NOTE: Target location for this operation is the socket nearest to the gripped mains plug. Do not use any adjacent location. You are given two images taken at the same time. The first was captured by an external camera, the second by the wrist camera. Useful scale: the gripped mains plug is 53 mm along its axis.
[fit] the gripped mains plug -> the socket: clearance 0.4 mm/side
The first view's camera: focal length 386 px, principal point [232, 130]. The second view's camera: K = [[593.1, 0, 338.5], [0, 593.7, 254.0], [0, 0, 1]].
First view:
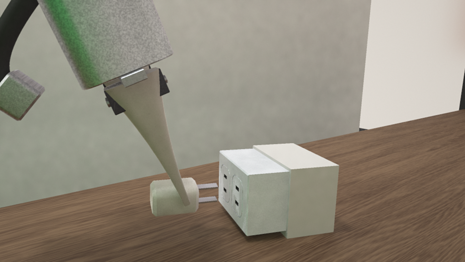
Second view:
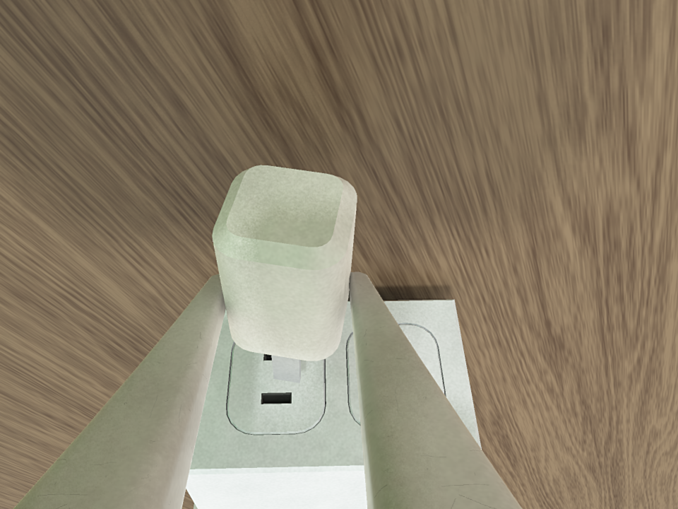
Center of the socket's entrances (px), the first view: [237, 195]
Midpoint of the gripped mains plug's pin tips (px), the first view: [216, 192]
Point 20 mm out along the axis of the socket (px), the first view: [213, 198]
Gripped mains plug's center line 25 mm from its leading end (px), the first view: [186, 195]
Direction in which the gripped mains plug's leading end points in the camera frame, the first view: [0.95, -0.05, 0.30]
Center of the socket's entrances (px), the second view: [277, 376]
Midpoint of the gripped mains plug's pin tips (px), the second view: [293, 355]
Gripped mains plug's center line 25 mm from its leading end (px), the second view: [290, 296]
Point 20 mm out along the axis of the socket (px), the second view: [271, 337]
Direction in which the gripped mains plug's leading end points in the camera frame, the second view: [-0.04, 0.64, 0.77]
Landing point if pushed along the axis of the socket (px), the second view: [295, 385]
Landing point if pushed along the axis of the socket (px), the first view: [235, 190]
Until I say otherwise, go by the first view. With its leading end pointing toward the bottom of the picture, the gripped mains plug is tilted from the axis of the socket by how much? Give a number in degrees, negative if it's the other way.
0
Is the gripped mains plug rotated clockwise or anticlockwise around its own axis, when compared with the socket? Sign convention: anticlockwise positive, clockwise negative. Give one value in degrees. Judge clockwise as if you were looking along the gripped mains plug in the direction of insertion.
-11
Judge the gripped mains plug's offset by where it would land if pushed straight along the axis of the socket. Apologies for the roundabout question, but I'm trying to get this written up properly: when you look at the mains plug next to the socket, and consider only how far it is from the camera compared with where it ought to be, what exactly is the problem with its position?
It's too far from the camera
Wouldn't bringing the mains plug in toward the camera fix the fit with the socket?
Yes
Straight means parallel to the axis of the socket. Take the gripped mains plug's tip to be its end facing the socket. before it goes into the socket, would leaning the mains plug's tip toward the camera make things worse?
yes
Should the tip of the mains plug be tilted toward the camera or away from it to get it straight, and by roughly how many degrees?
Away from the camera, 2°
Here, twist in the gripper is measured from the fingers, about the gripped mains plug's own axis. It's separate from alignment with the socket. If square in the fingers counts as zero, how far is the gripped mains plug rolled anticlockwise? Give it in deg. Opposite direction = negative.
-11
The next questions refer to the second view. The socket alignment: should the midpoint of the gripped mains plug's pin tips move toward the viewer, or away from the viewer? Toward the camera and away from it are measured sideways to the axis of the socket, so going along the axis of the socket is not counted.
Away
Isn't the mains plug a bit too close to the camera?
Yes
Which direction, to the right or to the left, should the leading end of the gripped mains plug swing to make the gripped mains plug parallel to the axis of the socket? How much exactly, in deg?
1° right
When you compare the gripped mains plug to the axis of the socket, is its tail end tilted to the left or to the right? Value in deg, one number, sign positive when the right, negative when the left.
1
